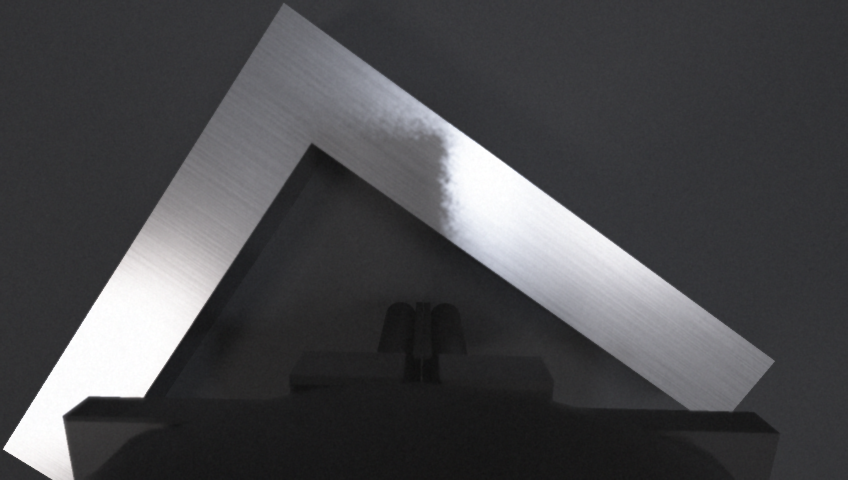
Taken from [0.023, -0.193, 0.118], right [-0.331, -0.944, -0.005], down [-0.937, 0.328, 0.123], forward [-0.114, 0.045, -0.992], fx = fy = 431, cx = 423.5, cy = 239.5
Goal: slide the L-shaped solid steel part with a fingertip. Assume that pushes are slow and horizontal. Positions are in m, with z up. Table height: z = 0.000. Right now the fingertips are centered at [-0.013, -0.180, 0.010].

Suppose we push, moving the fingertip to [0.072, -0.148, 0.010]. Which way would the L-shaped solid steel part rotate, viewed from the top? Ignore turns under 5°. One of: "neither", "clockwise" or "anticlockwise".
neither
